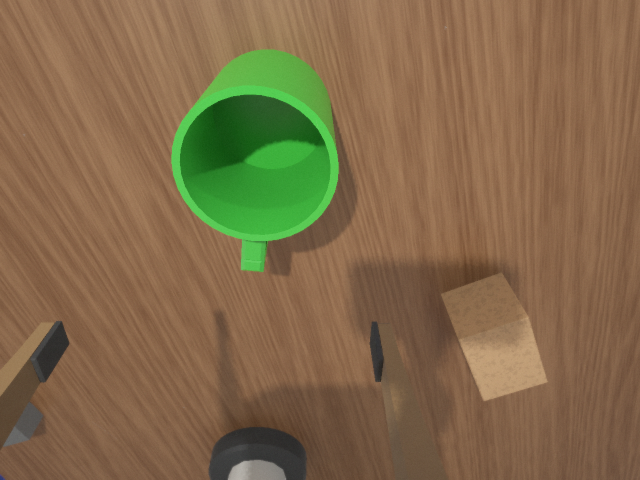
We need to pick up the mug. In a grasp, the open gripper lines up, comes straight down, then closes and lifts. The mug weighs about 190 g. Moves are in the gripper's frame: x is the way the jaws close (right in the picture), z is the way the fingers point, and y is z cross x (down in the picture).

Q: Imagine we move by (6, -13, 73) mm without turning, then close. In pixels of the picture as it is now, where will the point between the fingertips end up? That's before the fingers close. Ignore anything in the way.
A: (258, 192)

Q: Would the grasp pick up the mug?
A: No

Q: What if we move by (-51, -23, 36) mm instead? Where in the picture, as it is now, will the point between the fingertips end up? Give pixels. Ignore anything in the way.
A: (84, 212)

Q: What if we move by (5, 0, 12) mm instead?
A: (241, 307)
